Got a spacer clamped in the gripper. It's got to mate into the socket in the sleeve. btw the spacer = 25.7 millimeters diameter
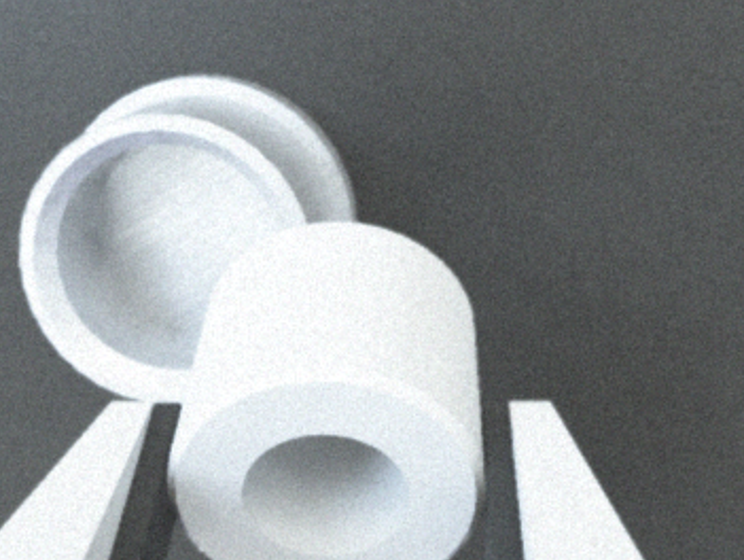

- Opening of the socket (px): (163, 264)
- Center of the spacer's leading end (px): (340, 334)
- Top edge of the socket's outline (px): (159, 147)
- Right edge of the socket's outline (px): (280, 267)
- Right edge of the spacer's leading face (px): (473, 331)
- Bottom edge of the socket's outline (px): (168, 376)
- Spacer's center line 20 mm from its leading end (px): (326, 492)
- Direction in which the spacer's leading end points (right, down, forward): [0.00, -0.47, 0.88]
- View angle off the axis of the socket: 24 degrees
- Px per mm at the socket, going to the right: 8.7
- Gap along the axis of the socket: 1.6 cm
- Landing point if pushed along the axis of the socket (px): (363, 283)

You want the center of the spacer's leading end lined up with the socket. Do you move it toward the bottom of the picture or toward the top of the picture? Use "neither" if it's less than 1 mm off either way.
Up

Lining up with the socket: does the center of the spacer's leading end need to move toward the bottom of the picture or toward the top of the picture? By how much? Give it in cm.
Up, 0.2 cm

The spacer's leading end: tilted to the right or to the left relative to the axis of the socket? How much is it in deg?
Left, 5 degrees

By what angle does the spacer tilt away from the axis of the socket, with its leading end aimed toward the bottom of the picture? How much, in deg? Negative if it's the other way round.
-19

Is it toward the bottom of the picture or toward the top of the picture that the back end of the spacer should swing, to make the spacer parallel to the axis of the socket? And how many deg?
Up, 19 degrees
